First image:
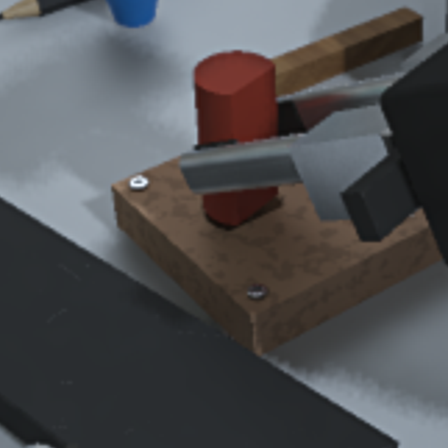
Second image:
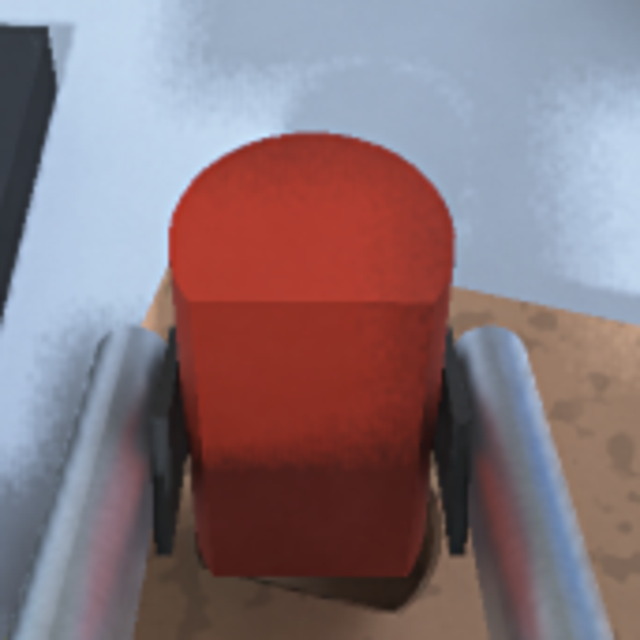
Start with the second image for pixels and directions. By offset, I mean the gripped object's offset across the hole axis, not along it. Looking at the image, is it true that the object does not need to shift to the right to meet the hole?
No
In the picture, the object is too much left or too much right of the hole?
Too much left
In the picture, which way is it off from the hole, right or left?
left
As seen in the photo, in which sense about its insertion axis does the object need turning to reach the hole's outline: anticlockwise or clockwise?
clockwise
